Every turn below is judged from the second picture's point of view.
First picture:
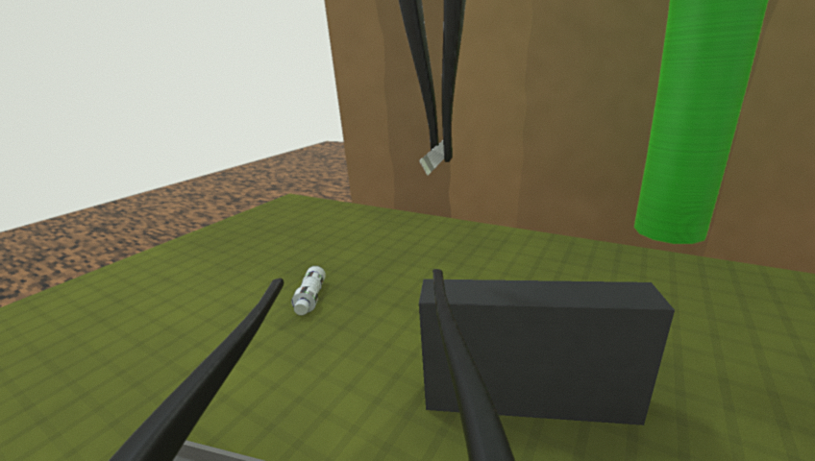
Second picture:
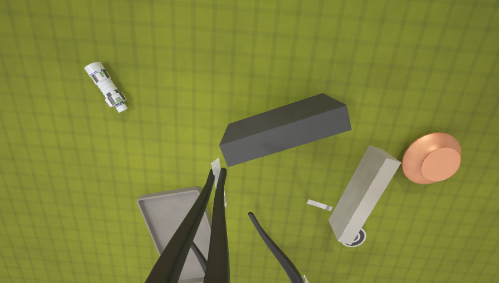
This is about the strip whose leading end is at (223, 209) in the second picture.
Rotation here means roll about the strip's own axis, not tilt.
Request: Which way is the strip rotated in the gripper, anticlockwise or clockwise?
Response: Clockwise

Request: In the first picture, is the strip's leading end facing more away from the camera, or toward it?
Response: Toward
